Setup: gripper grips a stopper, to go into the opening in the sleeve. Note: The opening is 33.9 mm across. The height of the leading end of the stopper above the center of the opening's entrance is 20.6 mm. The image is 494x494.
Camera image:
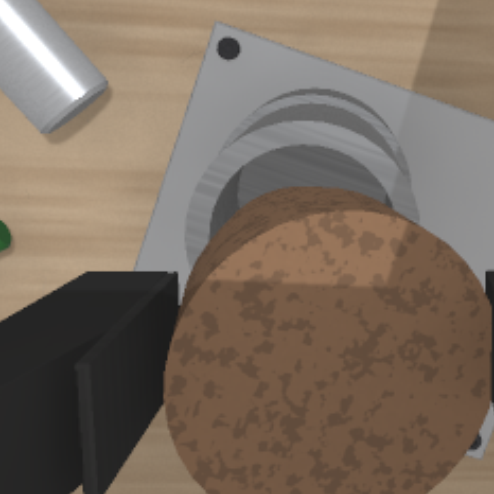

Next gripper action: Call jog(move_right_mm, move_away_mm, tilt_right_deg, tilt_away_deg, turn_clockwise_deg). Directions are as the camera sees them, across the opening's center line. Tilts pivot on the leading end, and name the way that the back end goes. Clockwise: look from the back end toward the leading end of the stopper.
jog(0.0, 0.0, -10, 2, 0)
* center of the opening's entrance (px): [304, 237]
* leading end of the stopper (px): [298, 272]
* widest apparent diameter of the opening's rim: 188 px
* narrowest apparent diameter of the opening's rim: 180 px
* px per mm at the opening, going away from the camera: 5.4
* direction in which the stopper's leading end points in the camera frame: [-0.27, -0.14, 0.95]
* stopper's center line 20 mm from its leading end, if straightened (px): [289, 320]
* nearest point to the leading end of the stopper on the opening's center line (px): [298, 272]
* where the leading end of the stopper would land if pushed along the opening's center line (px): [304, 237]
